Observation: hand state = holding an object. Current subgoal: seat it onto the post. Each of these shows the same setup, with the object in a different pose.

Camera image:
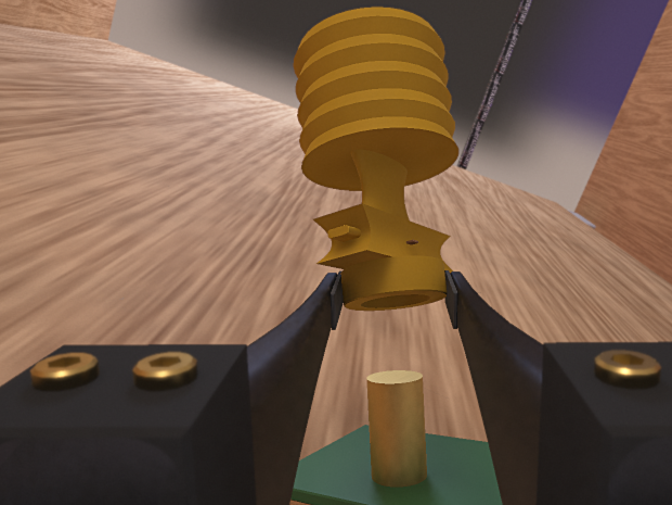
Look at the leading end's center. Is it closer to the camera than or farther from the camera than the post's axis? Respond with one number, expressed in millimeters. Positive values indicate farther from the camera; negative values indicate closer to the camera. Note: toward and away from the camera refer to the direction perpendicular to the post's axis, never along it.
-27

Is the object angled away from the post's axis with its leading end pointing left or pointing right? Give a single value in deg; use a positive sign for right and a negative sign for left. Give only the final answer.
4

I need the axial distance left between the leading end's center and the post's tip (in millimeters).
25 mm

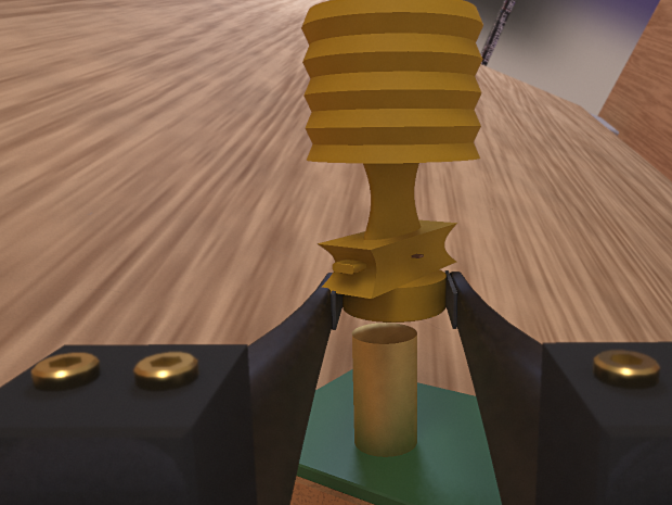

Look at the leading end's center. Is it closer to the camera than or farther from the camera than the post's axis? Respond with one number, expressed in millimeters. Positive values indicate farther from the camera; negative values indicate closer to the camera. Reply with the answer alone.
1

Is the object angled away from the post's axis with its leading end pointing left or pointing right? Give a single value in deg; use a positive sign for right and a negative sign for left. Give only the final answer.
0

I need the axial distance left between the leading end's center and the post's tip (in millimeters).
6 mm

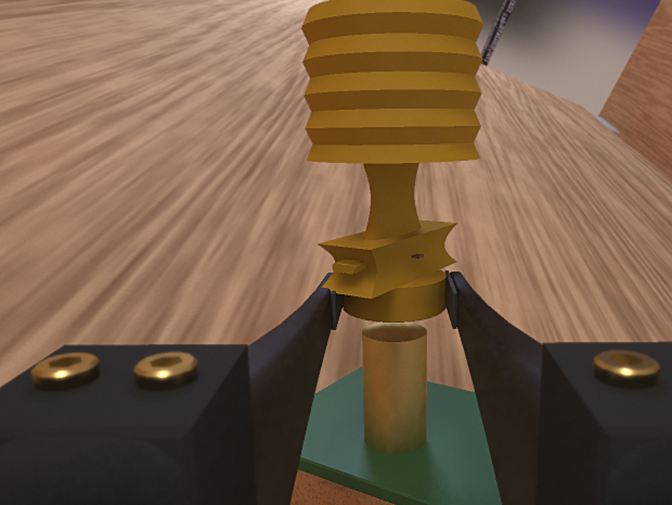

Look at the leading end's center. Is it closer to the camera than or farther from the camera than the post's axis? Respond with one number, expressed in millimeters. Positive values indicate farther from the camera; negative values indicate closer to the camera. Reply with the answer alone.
0

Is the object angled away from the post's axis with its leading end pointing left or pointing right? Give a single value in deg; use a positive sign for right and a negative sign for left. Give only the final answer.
0

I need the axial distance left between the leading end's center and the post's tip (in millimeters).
6 mm

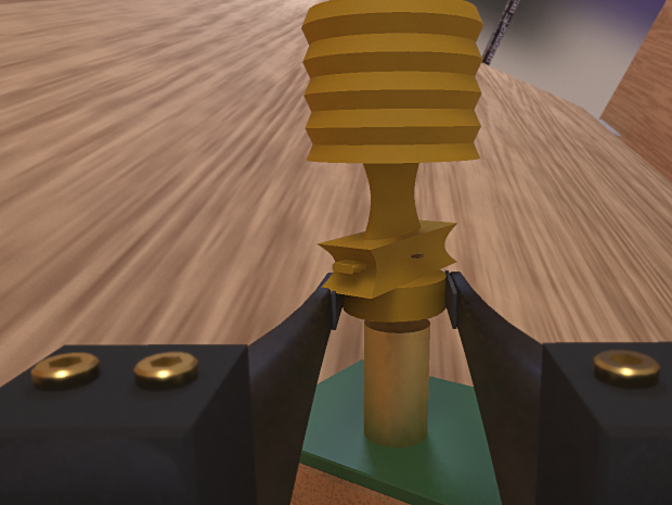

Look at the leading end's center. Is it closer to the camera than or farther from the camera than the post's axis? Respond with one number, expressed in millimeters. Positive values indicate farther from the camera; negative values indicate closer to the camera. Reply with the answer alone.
3

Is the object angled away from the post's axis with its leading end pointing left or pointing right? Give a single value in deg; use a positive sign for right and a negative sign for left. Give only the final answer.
1

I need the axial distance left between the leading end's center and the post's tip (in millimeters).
3 mm

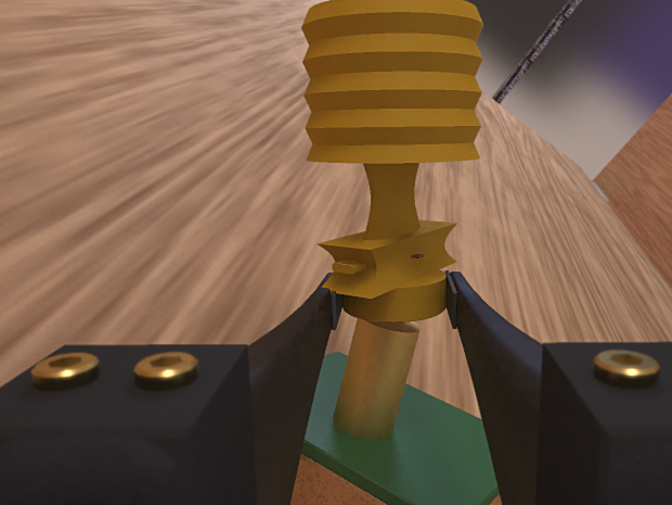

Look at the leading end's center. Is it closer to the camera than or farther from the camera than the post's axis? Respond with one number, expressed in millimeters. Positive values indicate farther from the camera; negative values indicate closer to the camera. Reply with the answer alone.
-4

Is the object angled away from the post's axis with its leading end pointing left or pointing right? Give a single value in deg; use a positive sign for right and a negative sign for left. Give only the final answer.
14

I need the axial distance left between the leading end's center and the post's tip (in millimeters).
5 mm

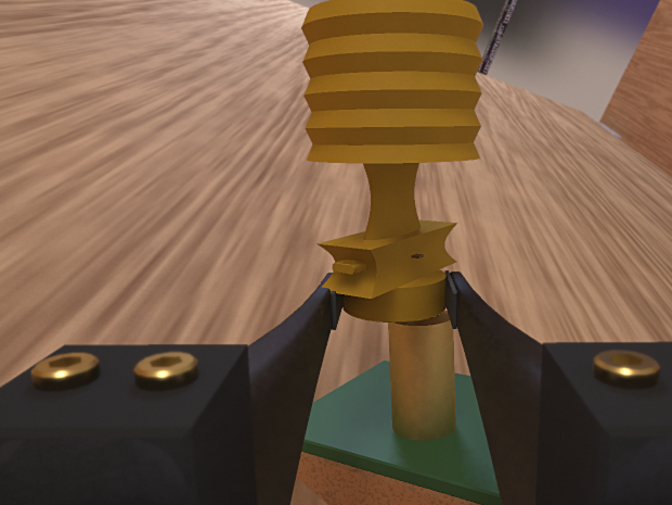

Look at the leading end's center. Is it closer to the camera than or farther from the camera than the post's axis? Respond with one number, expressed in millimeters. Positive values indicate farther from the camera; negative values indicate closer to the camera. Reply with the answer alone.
0

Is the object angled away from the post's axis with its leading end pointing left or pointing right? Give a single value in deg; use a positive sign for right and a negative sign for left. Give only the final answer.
-2

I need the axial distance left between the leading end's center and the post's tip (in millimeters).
3 mm

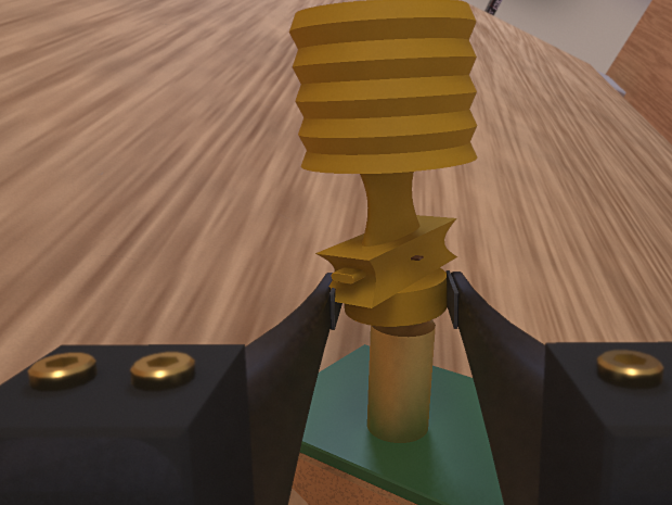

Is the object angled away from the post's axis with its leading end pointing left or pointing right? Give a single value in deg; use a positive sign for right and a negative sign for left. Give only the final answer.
5

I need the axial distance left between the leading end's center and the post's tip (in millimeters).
4 mm

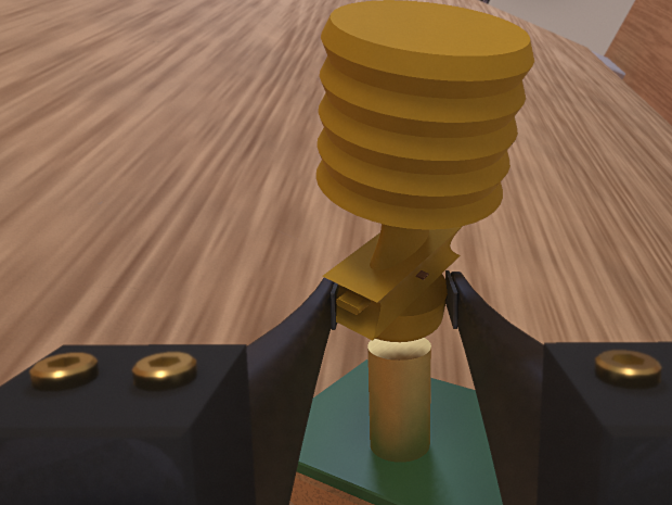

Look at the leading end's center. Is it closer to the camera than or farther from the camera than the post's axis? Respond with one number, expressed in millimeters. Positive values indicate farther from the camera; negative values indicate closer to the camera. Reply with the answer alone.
0

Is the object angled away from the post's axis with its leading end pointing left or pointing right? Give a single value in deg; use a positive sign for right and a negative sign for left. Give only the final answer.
-6

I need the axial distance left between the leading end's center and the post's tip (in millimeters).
10 mm
